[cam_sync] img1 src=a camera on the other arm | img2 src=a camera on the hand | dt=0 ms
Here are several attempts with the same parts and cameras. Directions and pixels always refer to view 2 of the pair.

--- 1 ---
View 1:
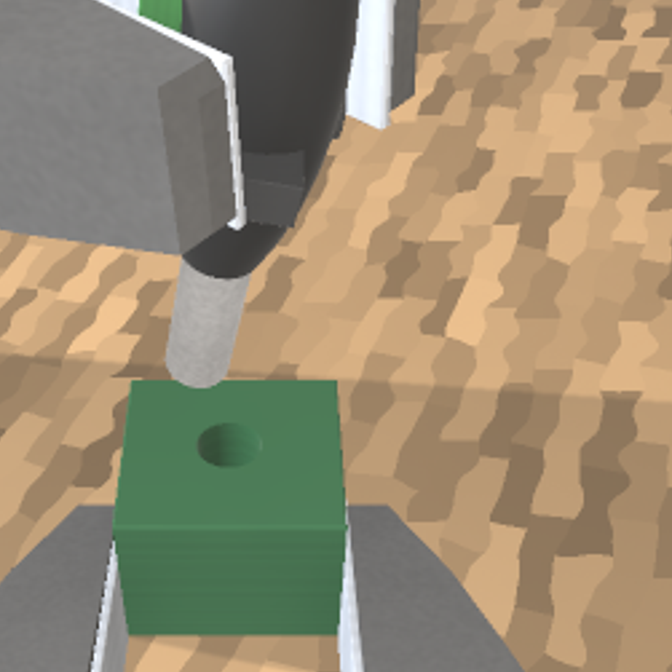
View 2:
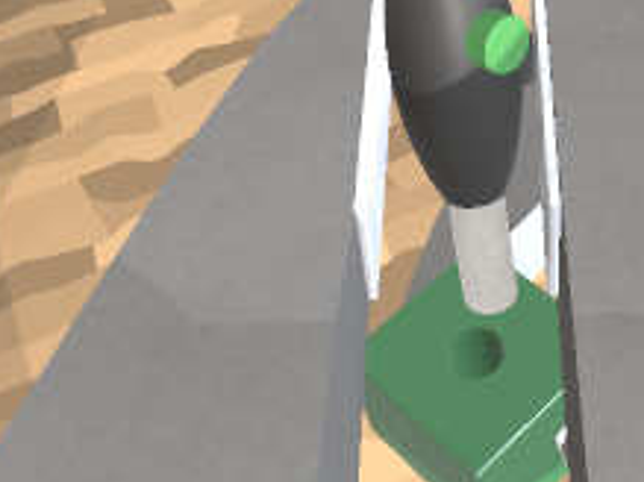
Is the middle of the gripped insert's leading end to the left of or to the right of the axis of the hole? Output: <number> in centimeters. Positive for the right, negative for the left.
0.28

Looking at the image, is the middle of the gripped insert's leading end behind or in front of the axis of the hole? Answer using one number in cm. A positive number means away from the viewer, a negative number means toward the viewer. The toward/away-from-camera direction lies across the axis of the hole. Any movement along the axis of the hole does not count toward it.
-0.12

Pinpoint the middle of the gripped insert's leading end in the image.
[491, 296]

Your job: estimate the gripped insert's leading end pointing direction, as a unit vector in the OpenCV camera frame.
[0.12, 0.88, 0.46]

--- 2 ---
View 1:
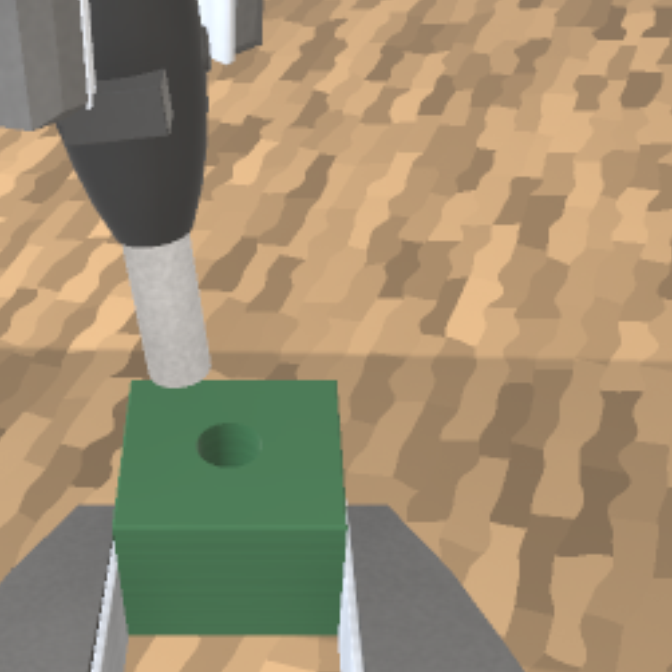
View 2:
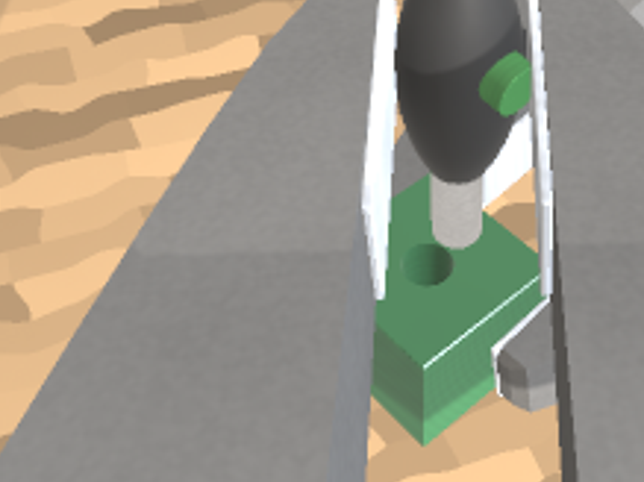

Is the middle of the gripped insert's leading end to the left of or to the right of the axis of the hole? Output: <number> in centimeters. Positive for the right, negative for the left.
0.34

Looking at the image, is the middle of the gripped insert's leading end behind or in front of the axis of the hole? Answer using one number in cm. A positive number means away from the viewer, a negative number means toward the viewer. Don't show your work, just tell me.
-0.25

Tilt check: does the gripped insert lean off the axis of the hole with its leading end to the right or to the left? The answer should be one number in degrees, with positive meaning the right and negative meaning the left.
0

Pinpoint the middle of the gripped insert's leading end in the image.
[456, 227]

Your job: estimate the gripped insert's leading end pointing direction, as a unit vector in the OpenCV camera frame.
[-0.02, 0.65, 0.76]

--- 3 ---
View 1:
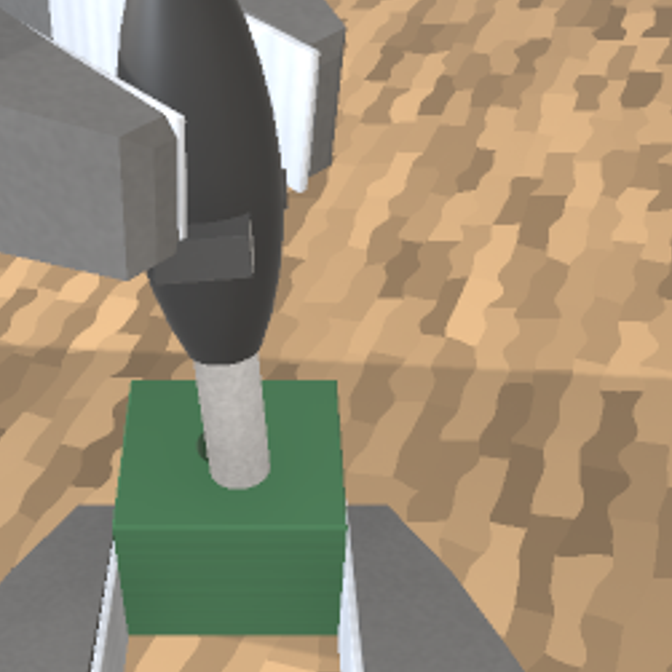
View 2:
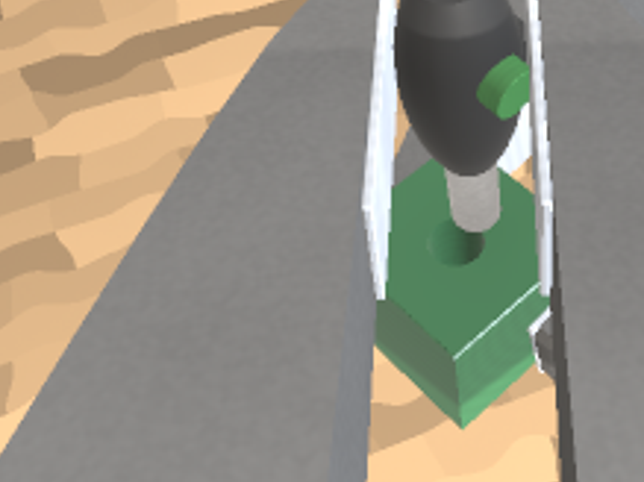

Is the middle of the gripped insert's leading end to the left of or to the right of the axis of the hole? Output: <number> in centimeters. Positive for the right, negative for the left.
0.25

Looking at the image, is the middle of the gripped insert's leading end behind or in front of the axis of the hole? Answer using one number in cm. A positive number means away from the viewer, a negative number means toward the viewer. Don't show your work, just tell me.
0.36

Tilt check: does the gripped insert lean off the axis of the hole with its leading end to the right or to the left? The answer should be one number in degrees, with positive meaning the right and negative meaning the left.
1

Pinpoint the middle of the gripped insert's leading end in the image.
[476, 211]

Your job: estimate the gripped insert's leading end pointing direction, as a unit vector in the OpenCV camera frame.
[0.05, 0.59, 0.81]

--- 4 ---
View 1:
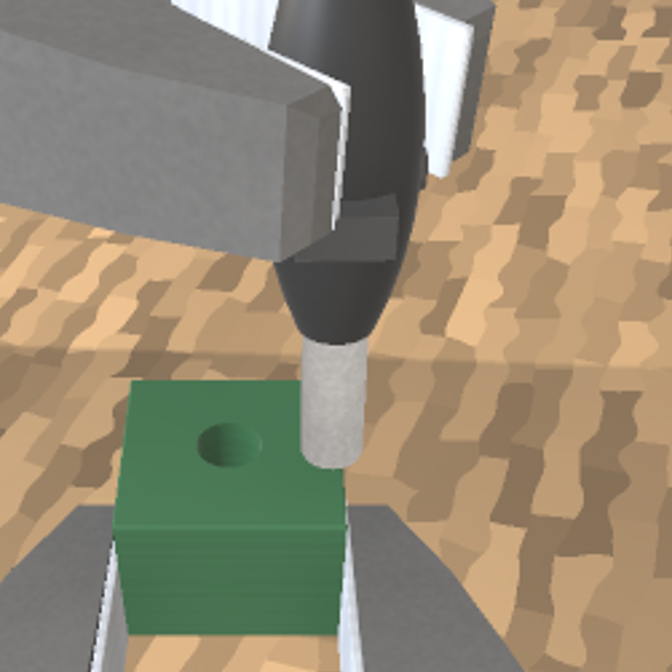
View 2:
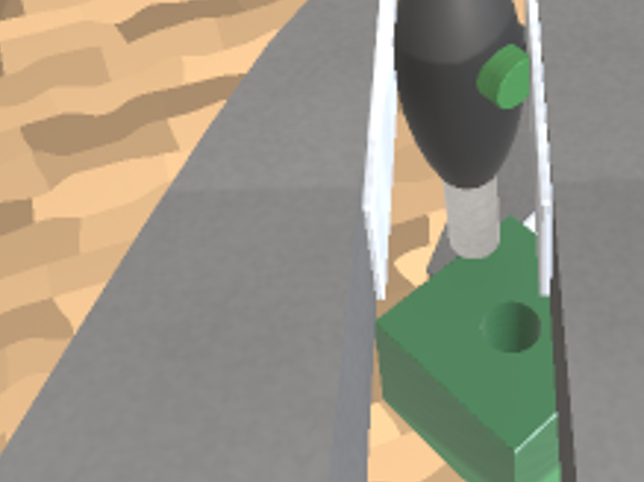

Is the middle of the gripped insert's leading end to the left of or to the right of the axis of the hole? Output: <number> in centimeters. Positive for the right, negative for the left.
-0.39

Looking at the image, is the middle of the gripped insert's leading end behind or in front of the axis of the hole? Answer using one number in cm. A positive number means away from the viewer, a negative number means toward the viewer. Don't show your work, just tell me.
0.95

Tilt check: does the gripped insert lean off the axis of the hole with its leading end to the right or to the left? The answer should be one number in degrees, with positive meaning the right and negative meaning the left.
2

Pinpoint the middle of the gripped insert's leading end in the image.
[474, 238]

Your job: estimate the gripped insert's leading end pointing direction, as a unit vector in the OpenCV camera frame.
[0.04, 0.69, 0.72]

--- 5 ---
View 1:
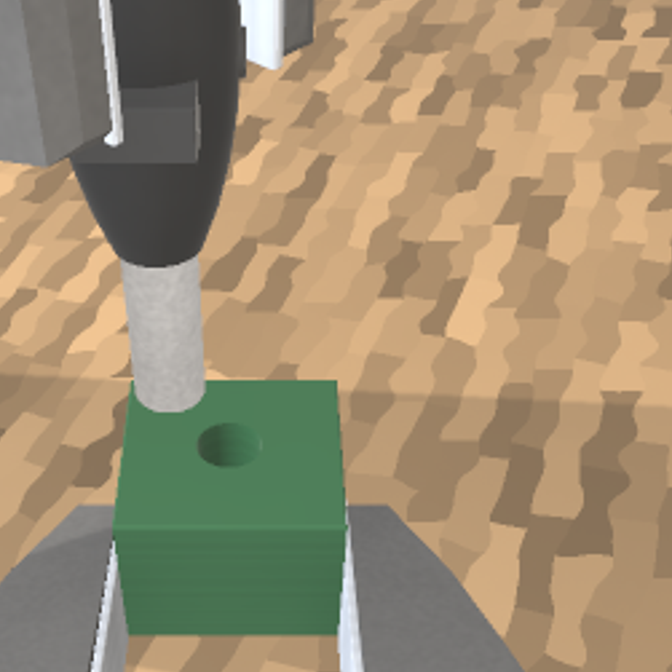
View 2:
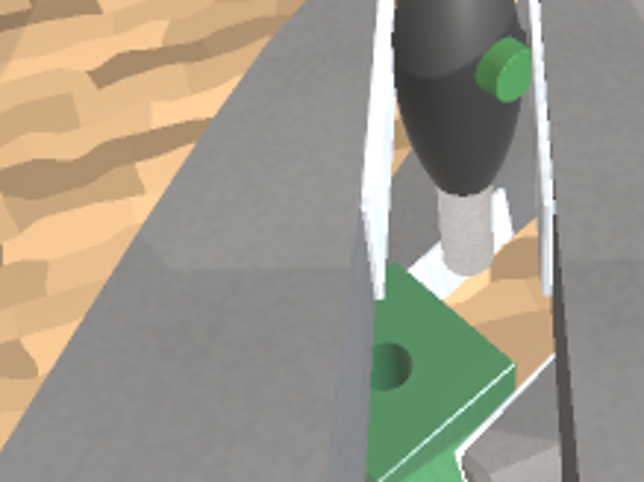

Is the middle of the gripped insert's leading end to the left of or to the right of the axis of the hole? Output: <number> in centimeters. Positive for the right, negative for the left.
1.03

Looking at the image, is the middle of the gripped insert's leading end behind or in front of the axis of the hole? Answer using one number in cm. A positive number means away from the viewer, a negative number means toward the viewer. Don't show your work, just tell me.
0.27

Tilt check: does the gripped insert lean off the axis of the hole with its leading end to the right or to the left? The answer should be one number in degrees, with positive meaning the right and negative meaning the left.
0

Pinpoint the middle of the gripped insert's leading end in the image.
[468, 256]

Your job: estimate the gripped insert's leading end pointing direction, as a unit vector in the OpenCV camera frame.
[0.03, 0.75, 0.66]

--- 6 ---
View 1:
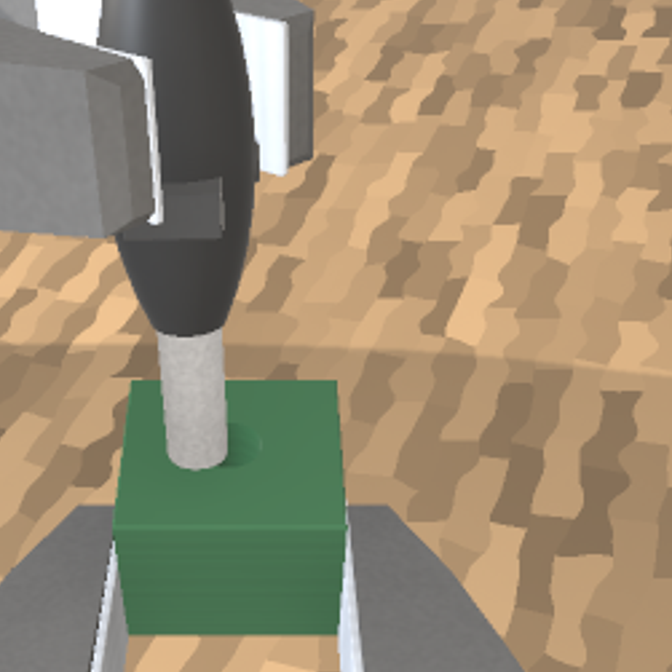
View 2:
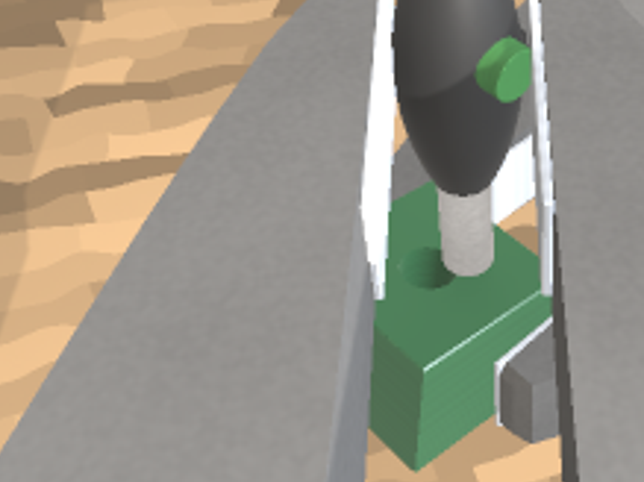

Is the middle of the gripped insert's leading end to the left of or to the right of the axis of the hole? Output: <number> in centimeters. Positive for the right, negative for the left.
0.42

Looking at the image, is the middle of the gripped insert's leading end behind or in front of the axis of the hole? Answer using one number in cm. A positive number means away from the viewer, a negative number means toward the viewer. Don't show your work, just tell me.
0.04

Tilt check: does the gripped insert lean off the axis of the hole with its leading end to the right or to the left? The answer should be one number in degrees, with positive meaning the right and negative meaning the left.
6

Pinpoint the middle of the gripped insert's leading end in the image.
[468, 256]

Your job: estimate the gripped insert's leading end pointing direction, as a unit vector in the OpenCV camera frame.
[0.03, 0.75, 0.66]
